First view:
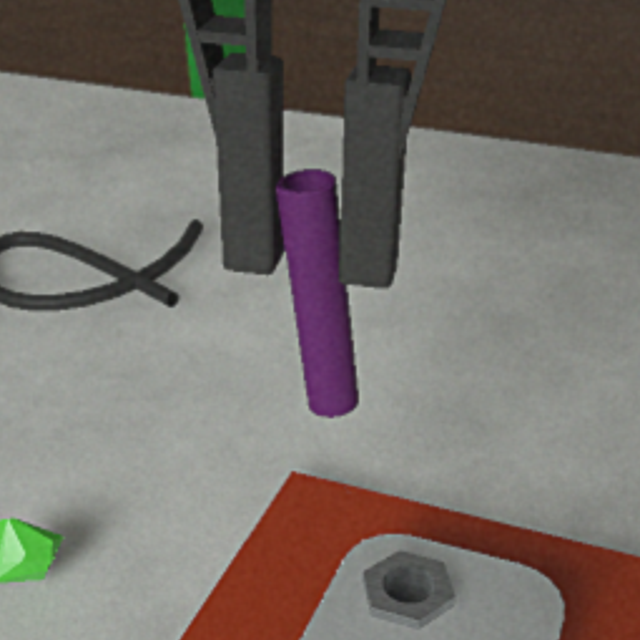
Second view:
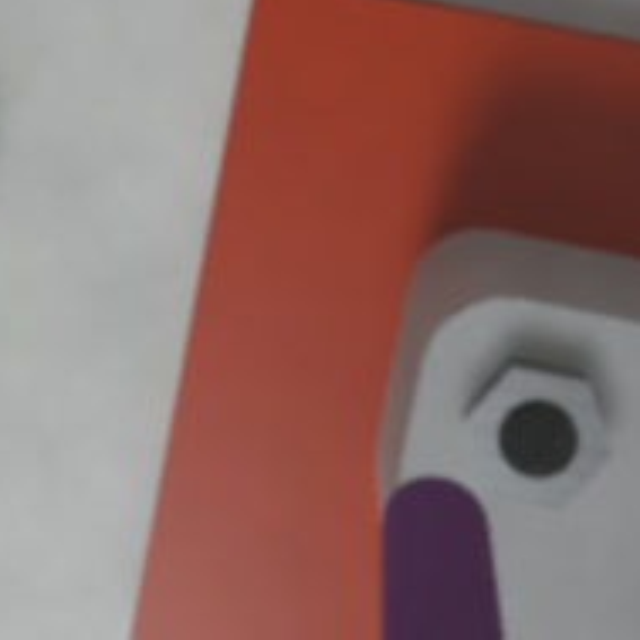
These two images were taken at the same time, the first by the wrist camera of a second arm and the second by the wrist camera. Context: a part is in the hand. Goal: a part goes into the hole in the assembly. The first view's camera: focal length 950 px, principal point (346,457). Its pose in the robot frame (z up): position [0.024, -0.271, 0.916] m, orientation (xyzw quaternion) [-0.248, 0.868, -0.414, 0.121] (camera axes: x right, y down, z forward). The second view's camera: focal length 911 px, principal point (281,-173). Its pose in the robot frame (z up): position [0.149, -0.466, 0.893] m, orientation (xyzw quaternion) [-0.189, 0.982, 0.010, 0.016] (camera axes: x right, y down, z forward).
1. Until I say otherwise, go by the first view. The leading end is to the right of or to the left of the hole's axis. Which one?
Left

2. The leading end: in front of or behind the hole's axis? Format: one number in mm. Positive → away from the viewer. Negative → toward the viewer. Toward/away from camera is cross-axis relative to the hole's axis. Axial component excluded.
17.4

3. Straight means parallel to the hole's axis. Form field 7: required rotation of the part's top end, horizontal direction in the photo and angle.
Right, 5°

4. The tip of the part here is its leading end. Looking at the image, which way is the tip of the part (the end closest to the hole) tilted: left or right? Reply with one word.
right
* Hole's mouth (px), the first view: (408,584)
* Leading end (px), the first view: (333,401)
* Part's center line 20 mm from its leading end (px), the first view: (323,318)
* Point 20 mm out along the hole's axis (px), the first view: (412,514)
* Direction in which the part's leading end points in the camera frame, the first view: [0.09, 0.76, 0.64]
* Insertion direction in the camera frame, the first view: [0.01, 0.78, 0.63]
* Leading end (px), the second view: (435,527)
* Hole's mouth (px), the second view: (538,439)
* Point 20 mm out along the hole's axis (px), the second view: (580,557)
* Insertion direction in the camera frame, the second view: [0.04, -0.01, 1.00]
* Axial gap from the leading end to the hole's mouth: 35.0 mm
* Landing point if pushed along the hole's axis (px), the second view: (401,329)
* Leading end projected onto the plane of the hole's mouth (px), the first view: (335,526)

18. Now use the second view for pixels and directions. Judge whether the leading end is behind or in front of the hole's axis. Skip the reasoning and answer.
In front

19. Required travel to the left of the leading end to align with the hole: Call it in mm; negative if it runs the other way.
-14.1

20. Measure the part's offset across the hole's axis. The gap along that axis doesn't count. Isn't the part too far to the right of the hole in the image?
No

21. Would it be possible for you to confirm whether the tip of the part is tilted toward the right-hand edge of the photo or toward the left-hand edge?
It is tilted toward the right-hand edge.

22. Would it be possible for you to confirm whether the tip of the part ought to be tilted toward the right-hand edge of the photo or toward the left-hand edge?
It ought to be tilted toward the left-hand edge.
